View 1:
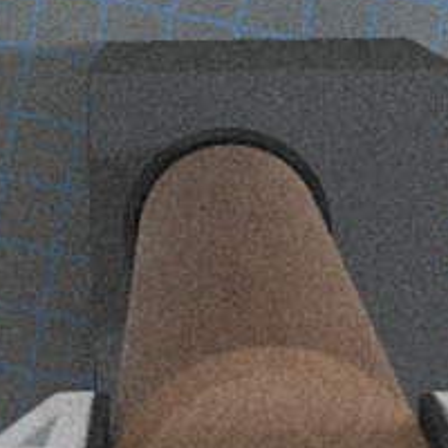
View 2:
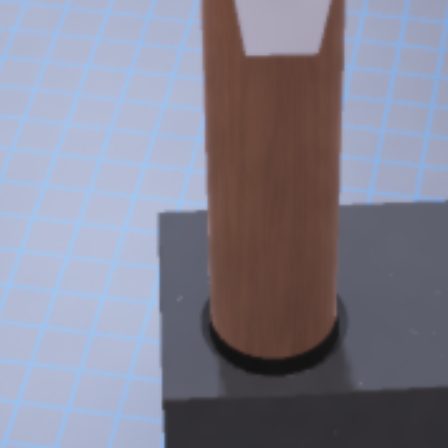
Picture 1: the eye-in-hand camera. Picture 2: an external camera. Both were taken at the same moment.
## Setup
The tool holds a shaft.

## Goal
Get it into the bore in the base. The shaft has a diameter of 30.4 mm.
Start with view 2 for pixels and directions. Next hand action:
It's lined up and straight, so push it straight in.
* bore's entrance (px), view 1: x=227, y=230
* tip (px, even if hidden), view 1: x=229, y=231
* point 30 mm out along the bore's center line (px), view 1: x=233, y=274
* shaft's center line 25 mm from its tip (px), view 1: x=234, y=267
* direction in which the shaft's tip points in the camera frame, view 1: [0.00, -0.18, 0.98]
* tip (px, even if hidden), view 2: x=273, y=316
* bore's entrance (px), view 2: x=274, y=320
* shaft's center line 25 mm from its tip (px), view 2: x=273, y=244
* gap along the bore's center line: 1.3 mm
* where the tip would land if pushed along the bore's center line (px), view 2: x=273, y=319
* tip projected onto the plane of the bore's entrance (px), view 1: x=229, y=229
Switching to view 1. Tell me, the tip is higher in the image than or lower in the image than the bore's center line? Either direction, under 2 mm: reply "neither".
neither
